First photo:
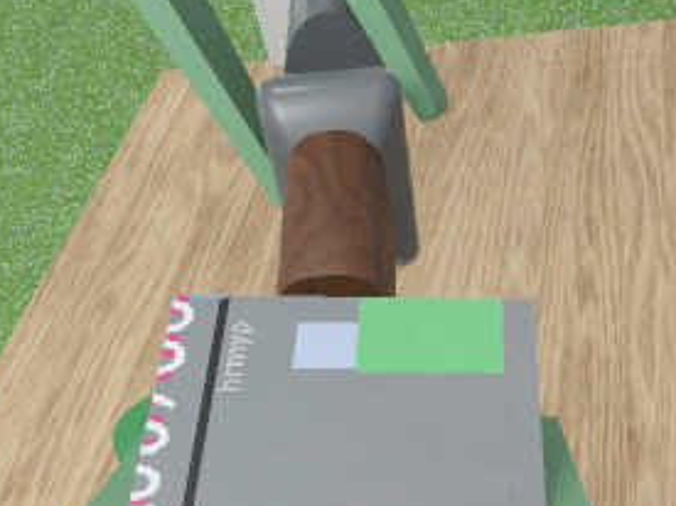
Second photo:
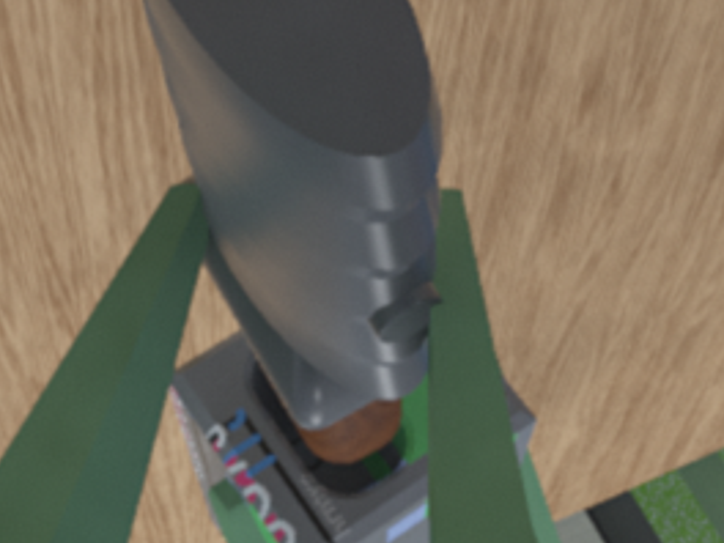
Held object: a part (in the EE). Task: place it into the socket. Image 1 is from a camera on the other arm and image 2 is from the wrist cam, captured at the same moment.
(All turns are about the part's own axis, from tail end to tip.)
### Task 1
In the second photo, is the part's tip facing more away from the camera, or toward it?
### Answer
Away
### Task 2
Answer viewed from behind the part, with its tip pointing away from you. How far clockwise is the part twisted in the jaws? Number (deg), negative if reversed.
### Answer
-32
